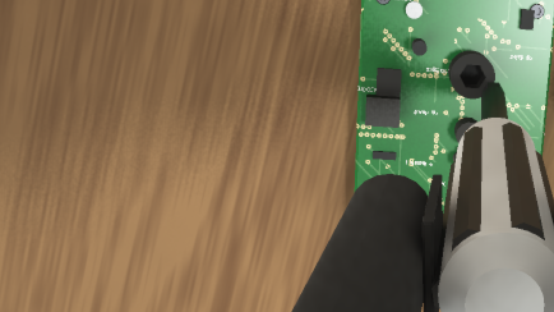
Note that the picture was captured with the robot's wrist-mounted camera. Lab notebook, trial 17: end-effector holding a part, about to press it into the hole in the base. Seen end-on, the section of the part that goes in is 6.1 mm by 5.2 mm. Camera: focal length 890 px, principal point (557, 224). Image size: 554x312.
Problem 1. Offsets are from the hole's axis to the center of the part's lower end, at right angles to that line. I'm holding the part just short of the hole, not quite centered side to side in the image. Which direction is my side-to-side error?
Rightward.

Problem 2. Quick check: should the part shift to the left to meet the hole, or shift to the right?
It should shift to the left.

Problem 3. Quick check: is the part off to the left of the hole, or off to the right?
It's off to the right.

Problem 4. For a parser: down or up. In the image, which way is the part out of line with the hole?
down

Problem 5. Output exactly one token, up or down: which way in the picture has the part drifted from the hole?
down

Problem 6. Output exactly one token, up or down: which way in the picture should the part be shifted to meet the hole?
up

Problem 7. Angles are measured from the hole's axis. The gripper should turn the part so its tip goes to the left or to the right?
So the tip goes to the left.

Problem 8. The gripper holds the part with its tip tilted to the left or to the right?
The tip is tilted to the right.
